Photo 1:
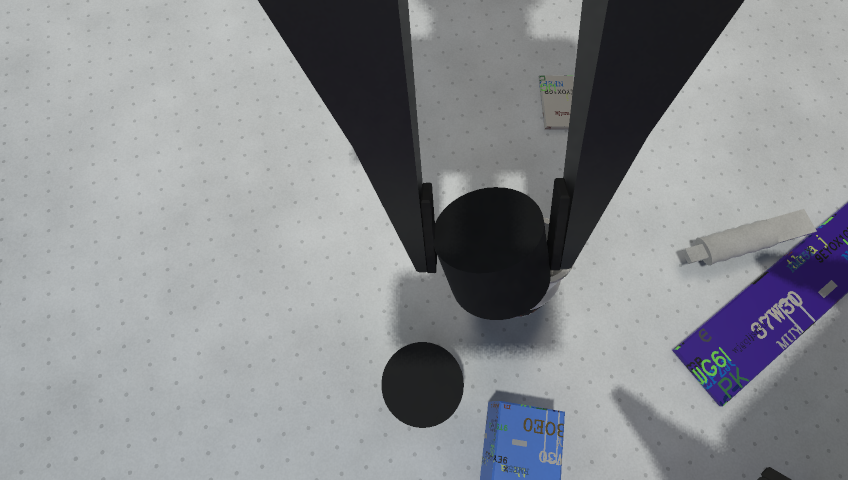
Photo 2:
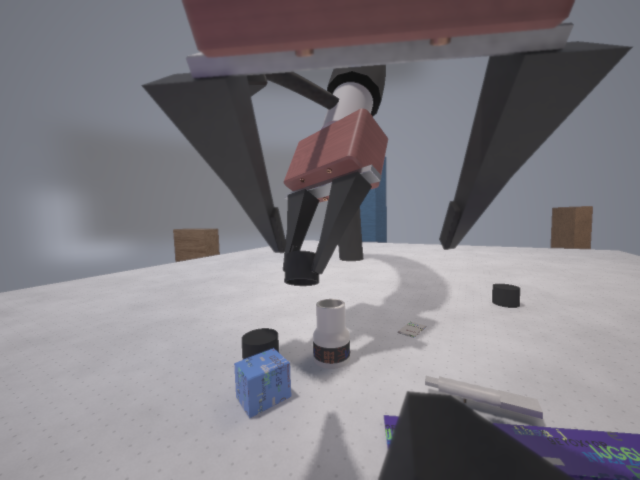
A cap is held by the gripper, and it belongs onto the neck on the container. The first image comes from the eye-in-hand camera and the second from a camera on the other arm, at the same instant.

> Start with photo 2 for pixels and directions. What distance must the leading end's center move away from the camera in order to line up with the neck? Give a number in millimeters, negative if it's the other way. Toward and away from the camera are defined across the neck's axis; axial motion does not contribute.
-2.8
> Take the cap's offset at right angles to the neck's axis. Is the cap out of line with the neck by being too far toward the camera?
No
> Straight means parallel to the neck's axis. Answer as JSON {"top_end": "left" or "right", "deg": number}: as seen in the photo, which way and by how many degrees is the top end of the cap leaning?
{"top_end": "right", "deg": 2.4}
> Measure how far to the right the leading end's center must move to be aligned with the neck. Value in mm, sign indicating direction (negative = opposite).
21.8
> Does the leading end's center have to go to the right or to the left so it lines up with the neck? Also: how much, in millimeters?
21.8 mm right
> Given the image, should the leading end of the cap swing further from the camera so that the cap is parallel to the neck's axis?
Yes
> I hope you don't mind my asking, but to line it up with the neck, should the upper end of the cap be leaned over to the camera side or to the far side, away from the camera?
Camera side
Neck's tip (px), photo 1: (541, 249)
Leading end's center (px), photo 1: (499, 277)
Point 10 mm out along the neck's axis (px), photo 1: (550, 239)
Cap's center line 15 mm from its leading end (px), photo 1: (490, 243)
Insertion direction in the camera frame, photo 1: [-0.05, 0.32, 0.95]
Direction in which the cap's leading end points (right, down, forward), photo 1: [0.26, 0.63, 0.73]
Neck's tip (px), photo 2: (330, 303)
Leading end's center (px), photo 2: (301, 282)
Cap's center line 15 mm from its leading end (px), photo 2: (302, 264)
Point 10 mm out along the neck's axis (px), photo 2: (330, 290)
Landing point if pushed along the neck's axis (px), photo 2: (302, 303)
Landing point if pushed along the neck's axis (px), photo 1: (489, 290)
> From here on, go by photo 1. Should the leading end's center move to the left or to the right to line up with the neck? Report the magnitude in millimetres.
17.3 mm right
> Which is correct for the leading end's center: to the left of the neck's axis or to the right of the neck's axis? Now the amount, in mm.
17.3 mm left
